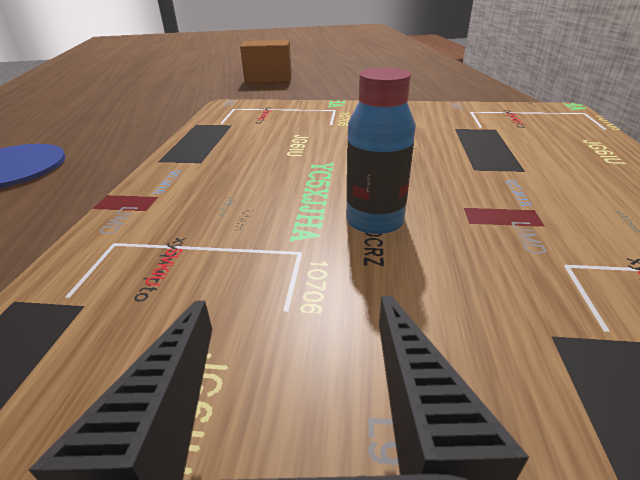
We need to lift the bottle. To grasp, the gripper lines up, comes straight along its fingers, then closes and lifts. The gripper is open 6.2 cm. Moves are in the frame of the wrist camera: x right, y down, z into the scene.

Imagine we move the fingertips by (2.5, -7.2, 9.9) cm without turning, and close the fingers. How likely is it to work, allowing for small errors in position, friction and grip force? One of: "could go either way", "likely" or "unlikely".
unlikely

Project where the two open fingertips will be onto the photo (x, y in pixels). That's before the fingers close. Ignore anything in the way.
(295, 166) and (397, 164)

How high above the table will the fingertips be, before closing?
4.2 cm

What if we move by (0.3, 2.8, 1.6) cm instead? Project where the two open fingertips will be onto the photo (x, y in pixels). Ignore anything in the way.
(226, 376) and (380, 372)

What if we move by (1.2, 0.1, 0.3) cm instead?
(243, 316) and (410, 312)

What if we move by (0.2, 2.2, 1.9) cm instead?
(225, 359) and (376, 356)

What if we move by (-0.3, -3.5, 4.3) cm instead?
(228, 222) and (360, 219)

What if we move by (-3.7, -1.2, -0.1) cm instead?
(106, 283) and (277, 278)

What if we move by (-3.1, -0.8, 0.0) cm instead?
(123, 293) and (294, 289)

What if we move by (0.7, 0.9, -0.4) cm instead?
(226, 341) and (402, 336)
